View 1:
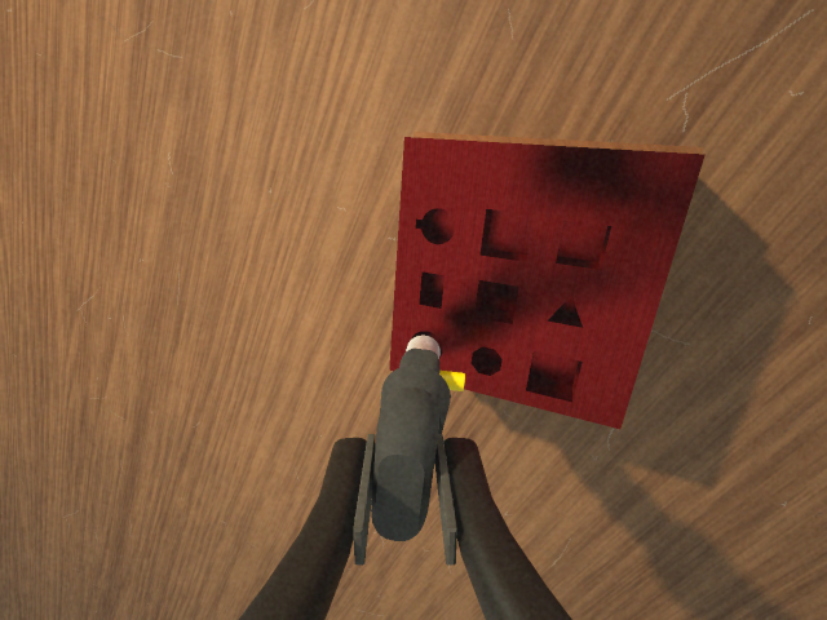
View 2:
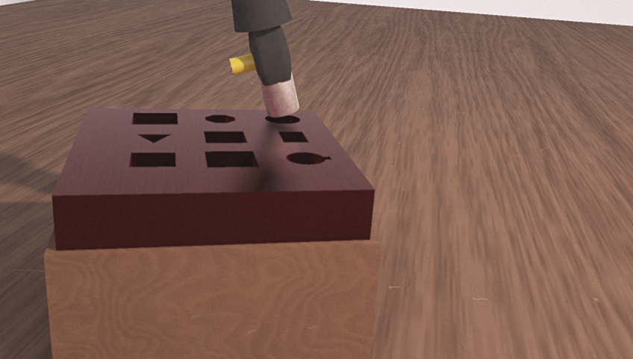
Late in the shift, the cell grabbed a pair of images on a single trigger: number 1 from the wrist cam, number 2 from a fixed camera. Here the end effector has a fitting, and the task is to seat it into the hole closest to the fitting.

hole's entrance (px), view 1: (426, 347)
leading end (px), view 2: (283, 111)
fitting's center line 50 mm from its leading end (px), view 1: (408, 438)
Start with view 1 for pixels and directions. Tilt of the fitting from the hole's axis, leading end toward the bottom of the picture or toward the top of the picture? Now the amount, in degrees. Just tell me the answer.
up, 1°
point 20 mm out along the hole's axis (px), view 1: (405, 371)
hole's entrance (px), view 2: (282, 119)
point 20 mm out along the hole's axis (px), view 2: (285, 62)
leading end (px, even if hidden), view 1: (423, 349)
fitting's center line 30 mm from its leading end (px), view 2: (264, 26)
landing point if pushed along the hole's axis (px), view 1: (425, 347)
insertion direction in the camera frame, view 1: [0.37, -0.31, 0.88]
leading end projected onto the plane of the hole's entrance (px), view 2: (282, 119)
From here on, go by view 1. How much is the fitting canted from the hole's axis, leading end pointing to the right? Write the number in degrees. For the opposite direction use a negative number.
-15
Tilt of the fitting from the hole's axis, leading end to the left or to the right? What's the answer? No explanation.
left
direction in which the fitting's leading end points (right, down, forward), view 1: [0.11, -0.34, 0.93]
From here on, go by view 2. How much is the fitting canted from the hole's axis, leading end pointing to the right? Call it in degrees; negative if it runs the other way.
15
